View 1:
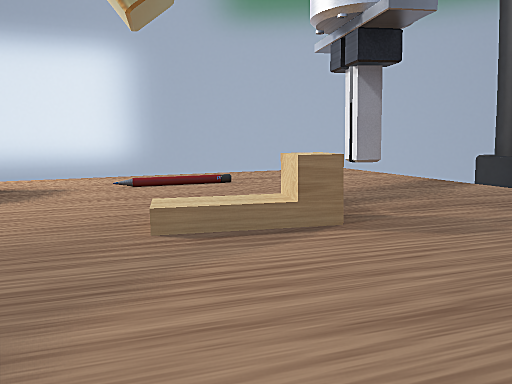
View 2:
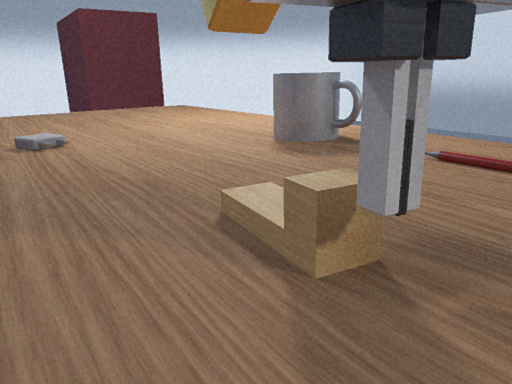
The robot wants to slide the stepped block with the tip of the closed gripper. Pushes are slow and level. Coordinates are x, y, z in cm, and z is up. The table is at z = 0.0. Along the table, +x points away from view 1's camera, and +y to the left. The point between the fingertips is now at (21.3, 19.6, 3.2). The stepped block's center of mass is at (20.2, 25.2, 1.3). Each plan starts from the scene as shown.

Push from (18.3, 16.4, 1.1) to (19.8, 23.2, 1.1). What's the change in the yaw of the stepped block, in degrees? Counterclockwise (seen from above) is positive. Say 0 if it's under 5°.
0

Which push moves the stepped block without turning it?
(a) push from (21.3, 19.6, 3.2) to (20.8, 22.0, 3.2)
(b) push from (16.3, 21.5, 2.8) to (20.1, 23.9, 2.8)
(a)

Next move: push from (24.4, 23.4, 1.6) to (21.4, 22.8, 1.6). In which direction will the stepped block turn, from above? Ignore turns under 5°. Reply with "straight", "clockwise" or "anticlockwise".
clockwise

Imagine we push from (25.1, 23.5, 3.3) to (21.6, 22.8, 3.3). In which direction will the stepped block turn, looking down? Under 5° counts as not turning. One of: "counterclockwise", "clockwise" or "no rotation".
clockwise

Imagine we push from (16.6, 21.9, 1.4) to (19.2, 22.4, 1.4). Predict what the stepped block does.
It slides, and turns counterclockwise by about 10° (seen from above).

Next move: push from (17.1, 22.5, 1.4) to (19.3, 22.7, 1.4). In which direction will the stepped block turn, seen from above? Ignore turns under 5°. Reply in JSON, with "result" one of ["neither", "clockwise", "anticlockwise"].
{"result": "anticlockwise"}

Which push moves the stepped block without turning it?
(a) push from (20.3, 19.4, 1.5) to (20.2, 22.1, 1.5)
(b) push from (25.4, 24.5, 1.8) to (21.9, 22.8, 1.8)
(a)

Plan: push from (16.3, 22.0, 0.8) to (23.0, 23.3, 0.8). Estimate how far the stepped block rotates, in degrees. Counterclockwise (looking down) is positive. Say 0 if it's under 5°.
47

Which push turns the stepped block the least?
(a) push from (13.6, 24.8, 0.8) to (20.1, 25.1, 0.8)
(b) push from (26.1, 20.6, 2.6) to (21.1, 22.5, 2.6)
(a)

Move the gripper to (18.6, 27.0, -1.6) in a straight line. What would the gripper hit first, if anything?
The stepped block

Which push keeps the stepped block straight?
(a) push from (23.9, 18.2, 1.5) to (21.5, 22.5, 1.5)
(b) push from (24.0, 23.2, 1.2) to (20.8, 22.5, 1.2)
(a)

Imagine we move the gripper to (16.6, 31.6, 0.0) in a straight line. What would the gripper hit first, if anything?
The stepped block
